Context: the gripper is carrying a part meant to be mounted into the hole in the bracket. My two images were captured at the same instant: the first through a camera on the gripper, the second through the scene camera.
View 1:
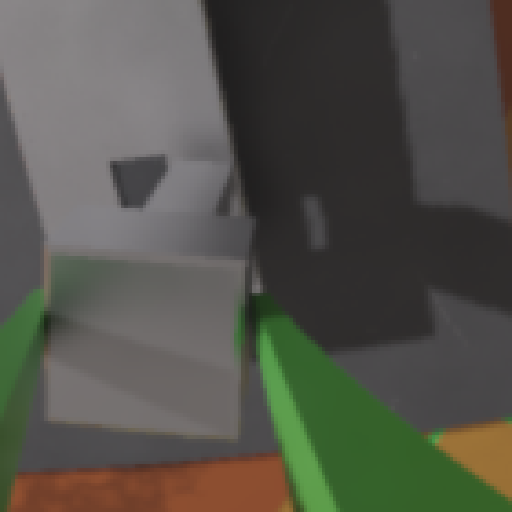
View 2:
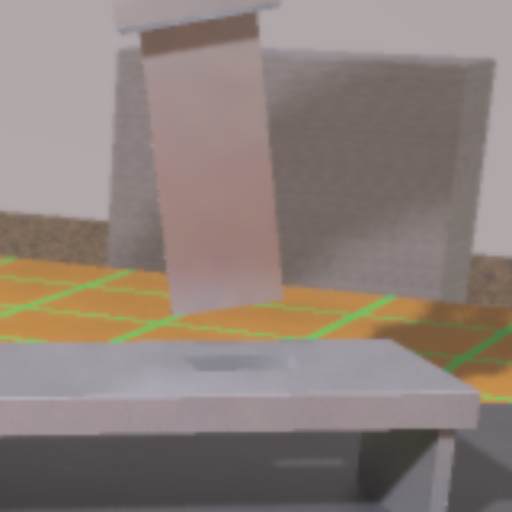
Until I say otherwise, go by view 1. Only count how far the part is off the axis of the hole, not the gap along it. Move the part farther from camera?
Yes
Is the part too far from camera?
No
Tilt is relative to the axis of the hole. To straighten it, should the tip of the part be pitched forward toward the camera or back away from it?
The tip should be pitched forward toward the camera.
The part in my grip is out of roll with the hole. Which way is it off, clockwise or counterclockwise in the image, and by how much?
Clockwise, by 12°.
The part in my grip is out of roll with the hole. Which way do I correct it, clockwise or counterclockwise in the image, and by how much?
Counterclockwise, by 12°.
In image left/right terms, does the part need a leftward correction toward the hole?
Yes
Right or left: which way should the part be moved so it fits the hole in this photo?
left
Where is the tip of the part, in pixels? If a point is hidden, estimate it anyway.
(202, 208)
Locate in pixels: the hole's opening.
(146, 200)
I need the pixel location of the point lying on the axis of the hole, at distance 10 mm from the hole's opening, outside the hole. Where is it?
(140, 221)
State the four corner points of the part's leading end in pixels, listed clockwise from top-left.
(174, 159), (233, 163), (229, 255), (172, 251)
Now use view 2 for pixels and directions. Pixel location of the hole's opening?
(244, 362)
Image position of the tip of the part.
(226, 301)
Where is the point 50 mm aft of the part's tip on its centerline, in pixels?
(195, 8)
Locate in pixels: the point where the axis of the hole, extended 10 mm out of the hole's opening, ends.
(249, 305)
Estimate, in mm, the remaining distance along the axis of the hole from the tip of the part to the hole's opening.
8 mm
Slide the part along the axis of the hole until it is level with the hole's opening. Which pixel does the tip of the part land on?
(222, 348)
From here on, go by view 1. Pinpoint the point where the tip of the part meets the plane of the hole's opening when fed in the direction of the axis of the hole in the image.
(205, 190)
